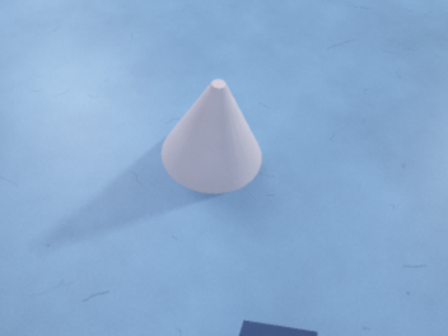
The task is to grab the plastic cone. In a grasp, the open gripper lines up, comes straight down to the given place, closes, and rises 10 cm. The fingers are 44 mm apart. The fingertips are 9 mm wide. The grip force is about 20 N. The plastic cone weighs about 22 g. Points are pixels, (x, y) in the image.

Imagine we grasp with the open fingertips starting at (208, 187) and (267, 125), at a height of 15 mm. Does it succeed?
No.
